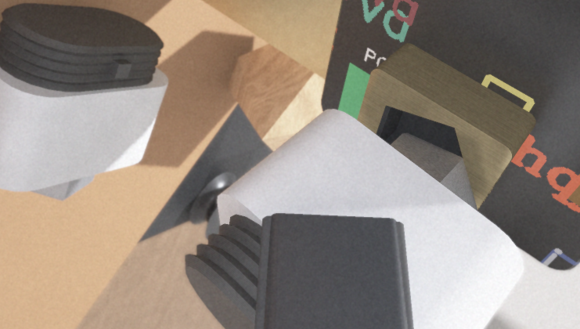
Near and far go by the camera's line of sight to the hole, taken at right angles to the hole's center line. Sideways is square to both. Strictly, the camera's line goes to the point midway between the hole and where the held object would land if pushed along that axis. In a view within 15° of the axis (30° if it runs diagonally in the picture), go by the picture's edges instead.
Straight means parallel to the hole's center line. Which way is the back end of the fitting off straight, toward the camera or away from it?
Away from the camera, by 7°.
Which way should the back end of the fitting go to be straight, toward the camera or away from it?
Toward the camera, by 7°.
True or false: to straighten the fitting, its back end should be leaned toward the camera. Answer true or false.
true
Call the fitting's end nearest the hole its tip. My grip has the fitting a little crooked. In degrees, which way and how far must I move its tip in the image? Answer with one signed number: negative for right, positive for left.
3°
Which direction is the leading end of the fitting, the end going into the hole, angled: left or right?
right
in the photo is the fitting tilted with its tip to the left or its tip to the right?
right
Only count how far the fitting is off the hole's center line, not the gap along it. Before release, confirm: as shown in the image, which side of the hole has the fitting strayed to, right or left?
Right
